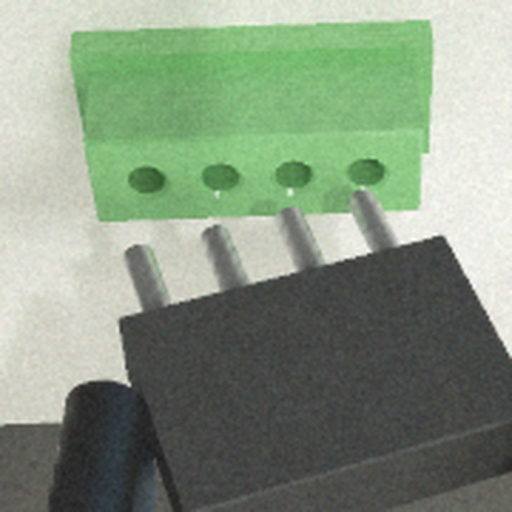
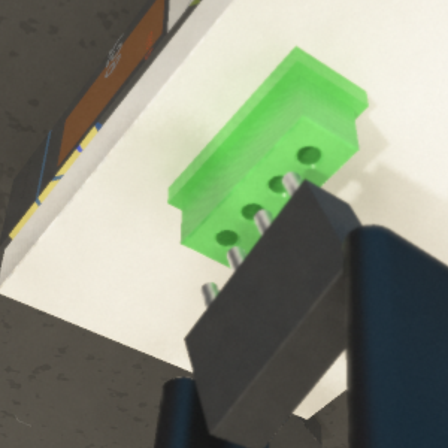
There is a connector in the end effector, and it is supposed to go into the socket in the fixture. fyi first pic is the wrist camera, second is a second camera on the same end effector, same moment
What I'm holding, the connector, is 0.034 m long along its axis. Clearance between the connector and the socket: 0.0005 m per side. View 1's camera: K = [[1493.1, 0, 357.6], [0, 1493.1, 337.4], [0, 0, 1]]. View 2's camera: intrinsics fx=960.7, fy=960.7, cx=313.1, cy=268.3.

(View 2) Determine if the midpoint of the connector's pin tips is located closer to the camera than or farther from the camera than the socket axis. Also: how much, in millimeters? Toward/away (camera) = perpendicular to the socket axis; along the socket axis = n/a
closer, 2 mm
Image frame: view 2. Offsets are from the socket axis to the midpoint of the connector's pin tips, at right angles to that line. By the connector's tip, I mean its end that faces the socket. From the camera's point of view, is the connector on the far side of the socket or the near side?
The near side
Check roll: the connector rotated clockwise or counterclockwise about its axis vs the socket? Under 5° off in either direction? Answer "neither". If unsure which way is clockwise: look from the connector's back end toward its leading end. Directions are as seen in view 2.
neither
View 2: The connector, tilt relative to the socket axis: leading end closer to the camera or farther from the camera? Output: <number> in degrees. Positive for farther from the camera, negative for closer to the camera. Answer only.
12.7
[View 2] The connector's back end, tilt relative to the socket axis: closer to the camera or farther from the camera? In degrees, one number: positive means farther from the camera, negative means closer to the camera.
-12.7
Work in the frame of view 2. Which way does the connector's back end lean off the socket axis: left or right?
right
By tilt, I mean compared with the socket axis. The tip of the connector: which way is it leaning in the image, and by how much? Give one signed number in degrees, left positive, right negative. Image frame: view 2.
11.8°
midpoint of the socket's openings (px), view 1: (256,179)
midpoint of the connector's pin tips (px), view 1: (251,226)
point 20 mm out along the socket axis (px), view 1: (258,317)
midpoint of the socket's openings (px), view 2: (266,200)
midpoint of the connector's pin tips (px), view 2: (249,236)
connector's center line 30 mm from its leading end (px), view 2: (295,343)
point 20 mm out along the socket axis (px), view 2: (270,283)
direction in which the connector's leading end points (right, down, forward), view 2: [-0.27, -0.53, 0.80]
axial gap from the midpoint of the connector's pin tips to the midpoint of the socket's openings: 11 mm
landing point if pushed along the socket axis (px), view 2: (248,192)
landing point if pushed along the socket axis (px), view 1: (251,154)
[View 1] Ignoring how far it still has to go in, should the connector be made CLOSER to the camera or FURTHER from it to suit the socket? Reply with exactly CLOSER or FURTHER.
FURTHER
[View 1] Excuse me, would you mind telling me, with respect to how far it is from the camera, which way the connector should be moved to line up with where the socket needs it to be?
Farther from the camera
